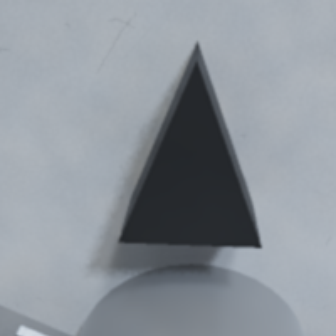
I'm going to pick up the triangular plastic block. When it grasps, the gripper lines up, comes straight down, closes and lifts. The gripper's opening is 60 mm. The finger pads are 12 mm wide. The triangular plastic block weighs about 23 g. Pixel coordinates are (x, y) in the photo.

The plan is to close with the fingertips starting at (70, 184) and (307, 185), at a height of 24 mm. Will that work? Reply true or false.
true
